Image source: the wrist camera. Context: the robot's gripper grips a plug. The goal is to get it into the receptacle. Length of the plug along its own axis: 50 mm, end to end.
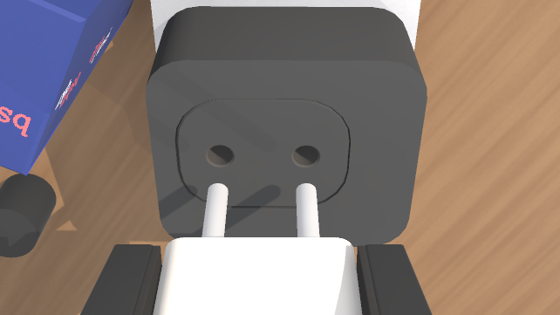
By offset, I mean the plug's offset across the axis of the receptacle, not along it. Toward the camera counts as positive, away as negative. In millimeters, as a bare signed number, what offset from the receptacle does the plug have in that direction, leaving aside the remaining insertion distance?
-4.1

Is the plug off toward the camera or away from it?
away

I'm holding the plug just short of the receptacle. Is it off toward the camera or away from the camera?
It's off away from the camera.
